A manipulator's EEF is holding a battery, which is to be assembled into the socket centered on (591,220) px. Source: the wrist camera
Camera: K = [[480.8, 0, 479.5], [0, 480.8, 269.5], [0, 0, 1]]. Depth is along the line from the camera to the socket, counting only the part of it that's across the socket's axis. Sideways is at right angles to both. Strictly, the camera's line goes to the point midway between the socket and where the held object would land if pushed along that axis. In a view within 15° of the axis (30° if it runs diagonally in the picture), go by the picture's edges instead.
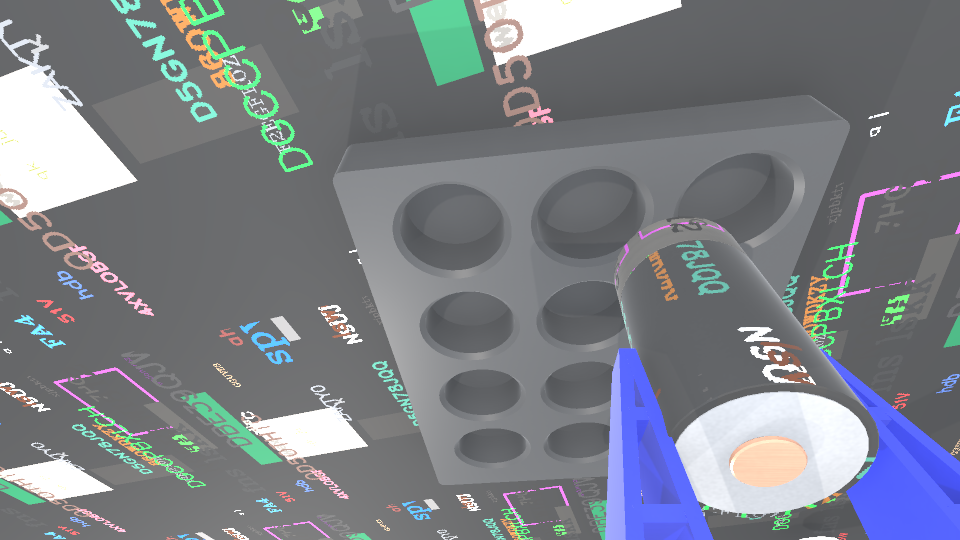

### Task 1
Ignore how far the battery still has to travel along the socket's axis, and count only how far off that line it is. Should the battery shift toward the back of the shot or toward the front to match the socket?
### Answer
Toward the front
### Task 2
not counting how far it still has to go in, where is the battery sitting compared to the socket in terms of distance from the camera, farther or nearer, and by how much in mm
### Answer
farther, 8.9 mm
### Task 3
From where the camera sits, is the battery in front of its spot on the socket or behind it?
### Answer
behind
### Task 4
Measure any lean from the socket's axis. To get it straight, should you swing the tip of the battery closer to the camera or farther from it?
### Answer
closer
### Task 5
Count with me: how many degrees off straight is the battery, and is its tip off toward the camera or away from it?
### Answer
11 degrees, away from the camera.
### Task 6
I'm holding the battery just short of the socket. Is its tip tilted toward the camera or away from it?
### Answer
Away from the camera.
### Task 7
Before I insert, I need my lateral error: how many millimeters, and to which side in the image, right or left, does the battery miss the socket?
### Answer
16.5 mm, right
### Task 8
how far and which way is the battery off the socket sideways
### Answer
16.5 mm right
